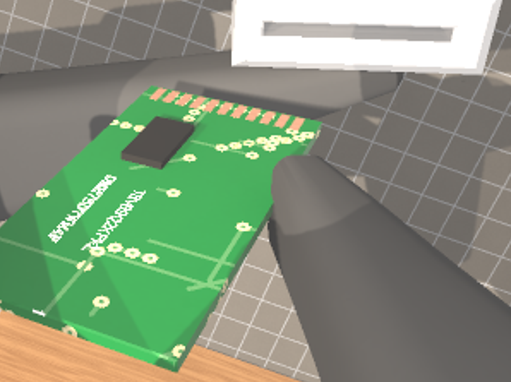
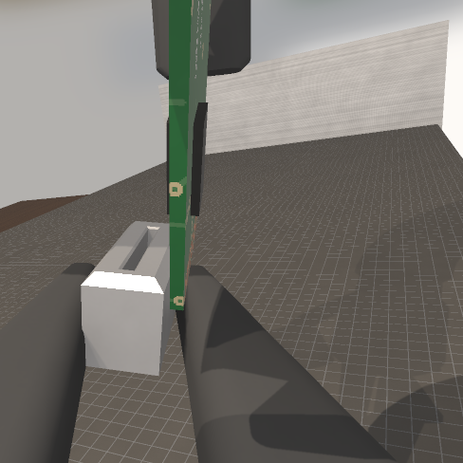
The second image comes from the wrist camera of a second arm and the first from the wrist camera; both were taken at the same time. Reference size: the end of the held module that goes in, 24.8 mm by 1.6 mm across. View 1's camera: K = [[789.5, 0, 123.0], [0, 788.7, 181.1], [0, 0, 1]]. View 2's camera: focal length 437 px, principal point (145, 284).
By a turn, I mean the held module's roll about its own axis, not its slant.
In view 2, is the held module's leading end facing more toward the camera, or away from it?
away
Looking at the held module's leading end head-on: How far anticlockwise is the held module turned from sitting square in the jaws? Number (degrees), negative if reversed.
0
